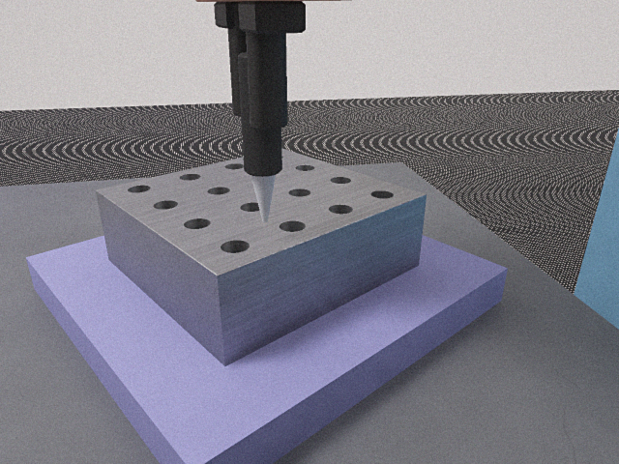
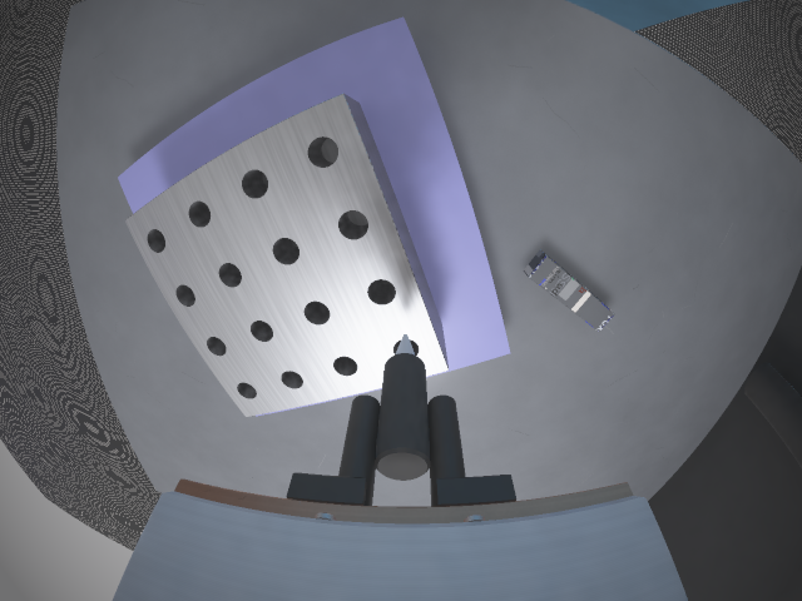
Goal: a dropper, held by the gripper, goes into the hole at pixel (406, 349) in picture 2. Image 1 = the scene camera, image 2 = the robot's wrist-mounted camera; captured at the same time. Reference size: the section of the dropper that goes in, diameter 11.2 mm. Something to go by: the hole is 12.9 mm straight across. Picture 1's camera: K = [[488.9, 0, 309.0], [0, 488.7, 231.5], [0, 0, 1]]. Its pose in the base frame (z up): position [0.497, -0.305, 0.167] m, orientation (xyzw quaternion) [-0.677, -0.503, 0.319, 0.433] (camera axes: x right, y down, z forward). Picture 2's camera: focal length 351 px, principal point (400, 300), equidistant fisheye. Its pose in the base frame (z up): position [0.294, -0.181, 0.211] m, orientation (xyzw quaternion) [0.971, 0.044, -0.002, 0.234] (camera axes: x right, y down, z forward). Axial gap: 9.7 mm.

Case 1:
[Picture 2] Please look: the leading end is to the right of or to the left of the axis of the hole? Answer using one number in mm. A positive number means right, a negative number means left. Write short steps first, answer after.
Leading end at (405, 336), hole at (406, 349)
Gap along the axis ≈ 9.7 mm
Pushed straight in, it lands at (405, 324)
Its miss has a component of 0.9 px left
Scale that way ≈ 2.08 px/mm
Offset = 0.9 / 2.08 = 0.4 mm
=> -0.4
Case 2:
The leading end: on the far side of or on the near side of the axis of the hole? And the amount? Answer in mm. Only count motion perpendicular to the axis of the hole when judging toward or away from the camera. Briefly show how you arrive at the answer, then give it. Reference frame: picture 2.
Picture 2: leading end at (405, 336), hole at (406, 349)
Picture 1: leading end at (265, 221), hole at (235, 246)
Let g be the gap along the axis, d the offset away from picture 2's camera, and s the offset to the right in picture 2
s ≈ -0.4 mm
In picture 2 it looks -6.2 mm out along the axis: 0.57 g + 0.82 d = -6.2
In picture 1 it looks 10.2 mm out along the axis: 0.9 g - 0.09 d - 0.43 s = 10.2
Solving: g = 9.7 mm, d = -14.3 mm
=> 14.3 mm to the near side
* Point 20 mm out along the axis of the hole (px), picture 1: (232, 204)
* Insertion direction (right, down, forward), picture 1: [0.00, 0.91, 0.42]
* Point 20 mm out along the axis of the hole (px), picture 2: (405, 375)
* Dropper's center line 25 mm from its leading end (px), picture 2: (404, 370)
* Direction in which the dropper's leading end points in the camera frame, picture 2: [0.02, -0.45, 0.89]
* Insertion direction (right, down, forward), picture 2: [0.02, -0.45, 0.89]
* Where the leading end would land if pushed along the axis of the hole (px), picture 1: (265, 241)
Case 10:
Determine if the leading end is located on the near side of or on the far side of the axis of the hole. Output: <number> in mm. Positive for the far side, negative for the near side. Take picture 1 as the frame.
+3.8
